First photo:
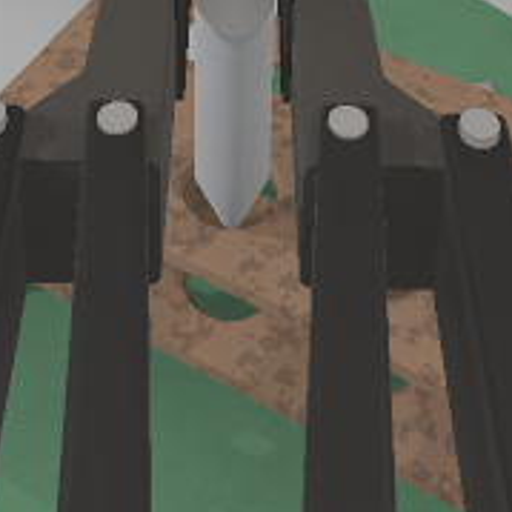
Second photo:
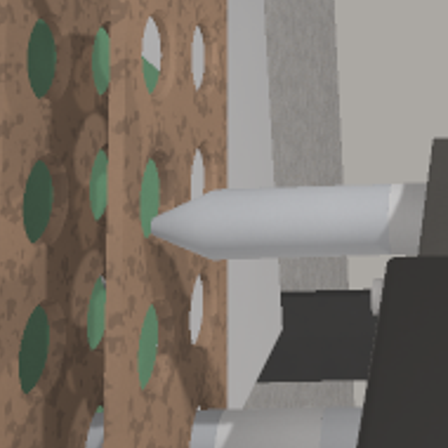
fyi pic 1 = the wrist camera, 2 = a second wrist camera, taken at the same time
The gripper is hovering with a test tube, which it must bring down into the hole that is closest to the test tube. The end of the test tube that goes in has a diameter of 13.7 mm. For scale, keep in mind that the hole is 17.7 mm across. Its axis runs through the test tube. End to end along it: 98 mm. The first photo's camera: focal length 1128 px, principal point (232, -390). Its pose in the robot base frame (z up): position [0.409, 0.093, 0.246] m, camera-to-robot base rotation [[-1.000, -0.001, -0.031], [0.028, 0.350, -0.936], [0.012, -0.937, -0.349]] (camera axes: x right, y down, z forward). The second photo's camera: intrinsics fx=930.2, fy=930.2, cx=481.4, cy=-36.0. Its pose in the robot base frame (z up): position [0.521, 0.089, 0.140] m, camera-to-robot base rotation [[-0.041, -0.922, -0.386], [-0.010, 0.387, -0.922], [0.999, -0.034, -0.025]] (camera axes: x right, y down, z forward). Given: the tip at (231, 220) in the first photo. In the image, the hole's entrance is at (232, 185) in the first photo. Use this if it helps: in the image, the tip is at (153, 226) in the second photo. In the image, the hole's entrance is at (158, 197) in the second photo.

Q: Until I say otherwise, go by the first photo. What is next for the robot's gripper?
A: Move the test tube 10.1 mm away from the camera. Then push it straight in.
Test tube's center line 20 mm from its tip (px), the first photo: (232, 136)
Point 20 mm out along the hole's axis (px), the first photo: (233, 105)
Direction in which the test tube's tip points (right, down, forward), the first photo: [-0.01, 0.94, 0.34]
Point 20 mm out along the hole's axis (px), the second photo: (252, 195)
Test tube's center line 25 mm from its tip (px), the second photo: (277, 222)
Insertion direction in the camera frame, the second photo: [-1.00, 0.03, 0.03]
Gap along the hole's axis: 2.5 mm
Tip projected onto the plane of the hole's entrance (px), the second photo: (141, 226)
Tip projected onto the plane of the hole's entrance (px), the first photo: (230, 230)
